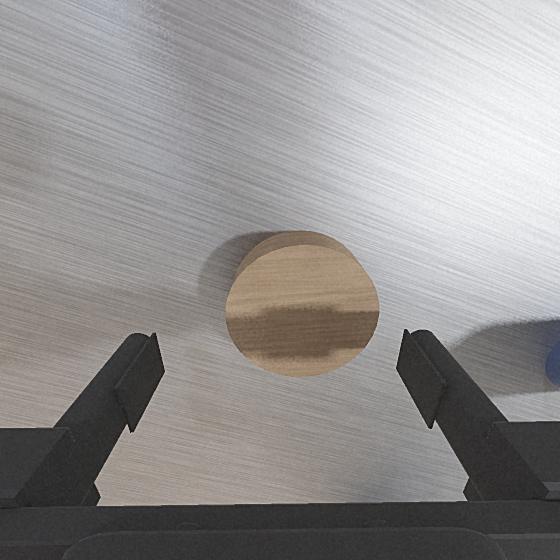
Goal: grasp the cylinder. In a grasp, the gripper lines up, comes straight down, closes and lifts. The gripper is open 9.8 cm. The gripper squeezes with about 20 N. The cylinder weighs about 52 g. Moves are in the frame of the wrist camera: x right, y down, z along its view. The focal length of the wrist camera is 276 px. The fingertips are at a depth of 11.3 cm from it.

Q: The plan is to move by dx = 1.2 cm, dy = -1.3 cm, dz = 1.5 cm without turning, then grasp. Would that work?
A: Yes

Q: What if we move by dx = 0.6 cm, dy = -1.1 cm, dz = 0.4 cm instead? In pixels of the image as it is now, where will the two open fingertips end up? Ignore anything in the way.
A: (179, 324) and (409, 321)

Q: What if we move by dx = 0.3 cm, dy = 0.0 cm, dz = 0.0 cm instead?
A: (167, 352) and (406, 349)
